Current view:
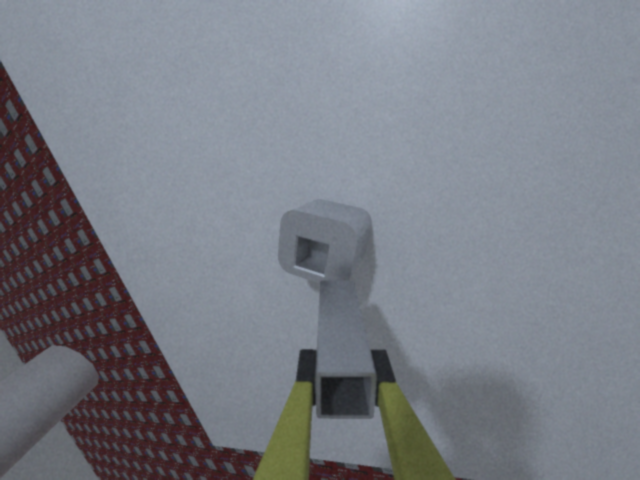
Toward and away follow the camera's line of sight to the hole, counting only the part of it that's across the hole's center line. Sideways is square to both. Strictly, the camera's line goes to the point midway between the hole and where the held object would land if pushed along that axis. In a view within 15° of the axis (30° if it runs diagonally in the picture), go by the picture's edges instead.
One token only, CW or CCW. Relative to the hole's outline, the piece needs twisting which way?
CW
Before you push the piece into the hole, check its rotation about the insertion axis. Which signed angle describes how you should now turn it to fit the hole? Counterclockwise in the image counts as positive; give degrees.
-9°
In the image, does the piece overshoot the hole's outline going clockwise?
No.
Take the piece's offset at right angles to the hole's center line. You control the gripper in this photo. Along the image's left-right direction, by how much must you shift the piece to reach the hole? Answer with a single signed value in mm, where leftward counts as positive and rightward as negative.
+28 mm
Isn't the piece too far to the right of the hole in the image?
Yes
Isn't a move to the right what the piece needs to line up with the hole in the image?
No
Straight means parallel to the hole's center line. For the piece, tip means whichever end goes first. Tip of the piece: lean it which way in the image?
Right
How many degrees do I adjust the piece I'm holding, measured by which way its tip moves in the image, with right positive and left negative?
16°
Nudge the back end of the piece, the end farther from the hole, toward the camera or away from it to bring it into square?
Away from it
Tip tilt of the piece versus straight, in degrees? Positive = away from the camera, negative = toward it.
+14°
